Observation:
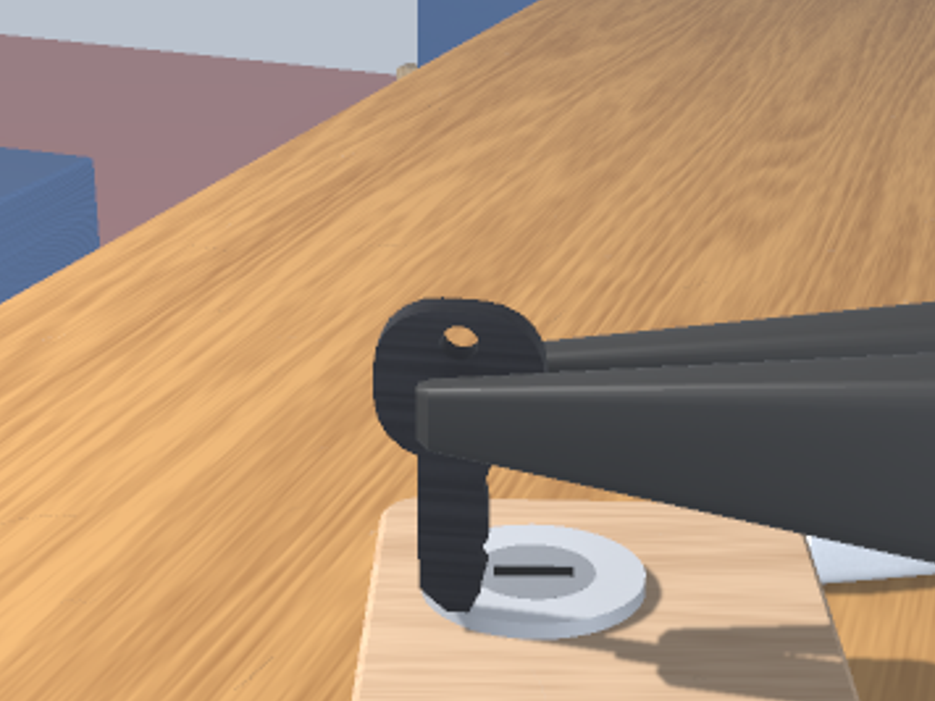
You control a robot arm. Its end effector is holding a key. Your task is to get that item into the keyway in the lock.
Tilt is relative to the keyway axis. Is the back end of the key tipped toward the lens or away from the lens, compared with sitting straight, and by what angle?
Toward the lens, 9°

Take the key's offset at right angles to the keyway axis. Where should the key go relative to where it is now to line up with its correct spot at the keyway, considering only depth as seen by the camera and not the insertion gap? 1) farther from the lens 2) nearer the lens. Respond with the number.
1

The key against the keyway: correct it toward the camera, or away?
away

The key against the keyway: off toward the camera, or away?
toward the camera

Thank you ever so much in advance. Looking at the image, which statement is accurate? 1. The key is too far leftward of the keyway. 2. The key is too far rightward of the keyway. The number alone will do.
1
